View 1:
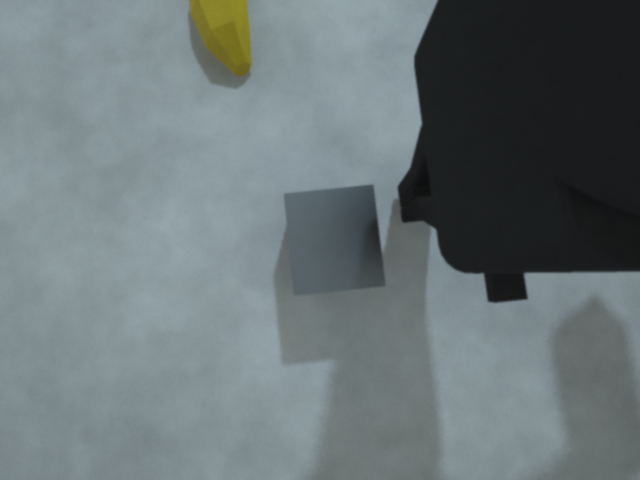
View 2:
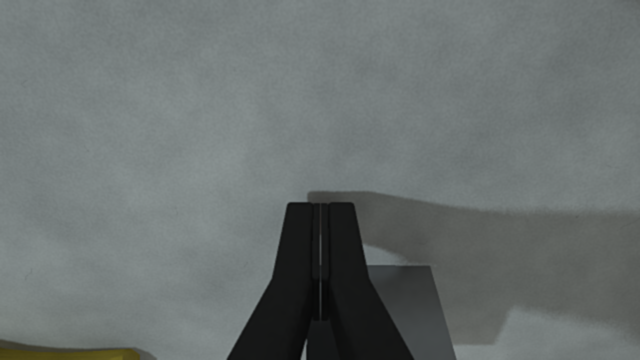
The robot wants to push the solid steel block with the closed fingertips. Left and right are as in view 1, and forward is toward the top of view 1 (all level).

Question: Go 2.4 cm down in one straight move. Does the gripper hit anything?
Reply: Yes.
